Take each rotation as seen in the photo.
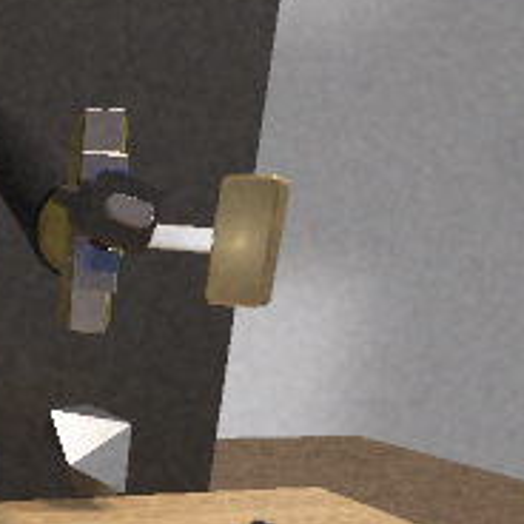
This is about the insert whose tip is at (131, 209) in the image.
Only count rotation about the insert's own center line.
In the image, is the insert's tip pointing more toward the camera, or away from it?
toward
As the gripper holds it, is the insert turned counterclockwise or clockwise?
clockwise
